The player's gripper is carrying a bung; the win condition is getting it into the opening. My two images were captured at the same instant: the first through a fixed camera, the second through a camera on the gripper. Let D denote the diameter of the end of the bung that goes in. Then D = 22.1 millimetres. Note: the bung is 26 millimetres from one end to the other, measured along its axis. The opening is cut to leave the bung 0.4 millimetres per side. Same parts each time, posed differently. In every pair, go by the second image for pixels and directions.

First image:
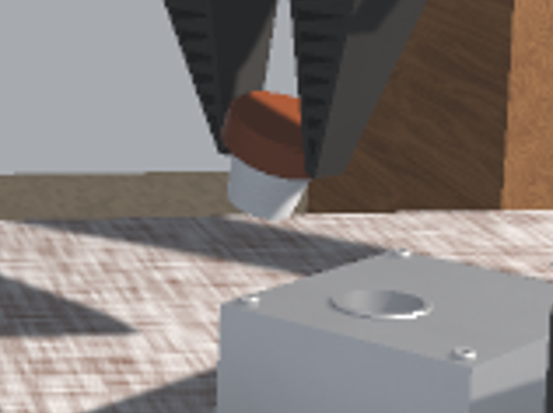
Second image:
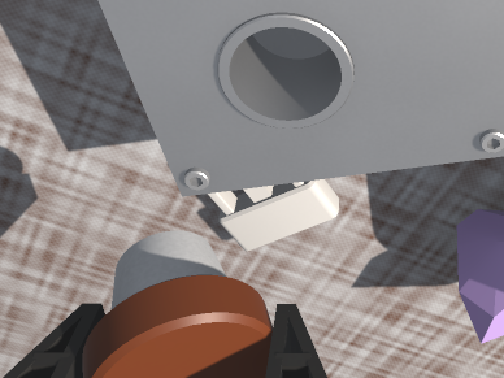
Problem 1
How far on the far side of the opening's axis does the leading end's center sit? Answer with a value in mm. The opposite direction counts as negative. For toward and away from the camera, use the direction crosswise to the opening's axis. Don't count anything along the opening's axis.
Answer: 31

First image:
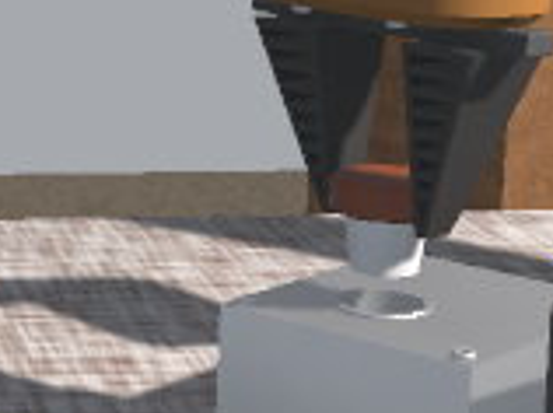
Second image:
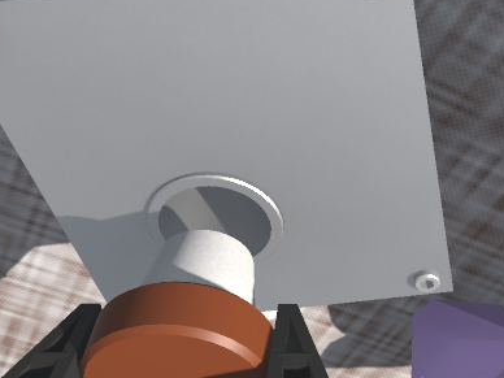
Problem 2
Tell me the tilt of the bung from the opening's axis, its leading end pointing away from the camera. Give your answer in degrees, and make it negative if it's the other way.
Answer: 0
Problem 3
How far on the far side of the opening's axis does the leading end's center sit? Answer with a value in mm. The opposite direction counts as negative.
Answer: 0
